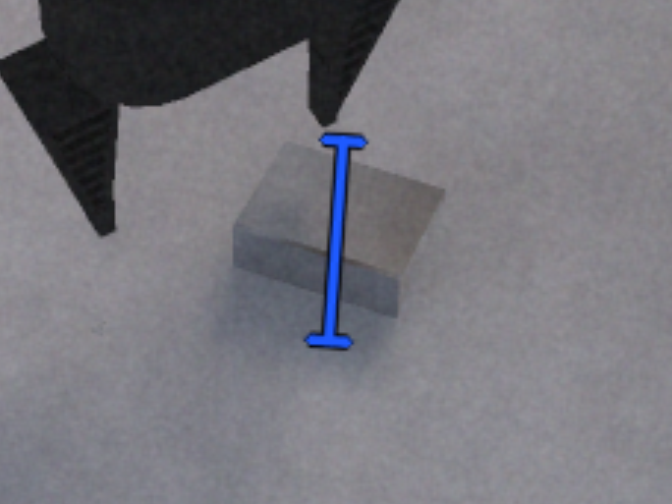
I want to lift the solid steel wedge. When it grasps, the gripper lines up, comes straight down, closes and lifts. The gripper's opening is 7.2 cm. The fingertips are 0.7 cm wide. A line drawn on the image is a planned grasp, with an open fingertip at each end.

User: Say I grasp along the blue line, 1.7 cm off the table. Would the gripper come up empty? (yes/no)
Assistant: yes
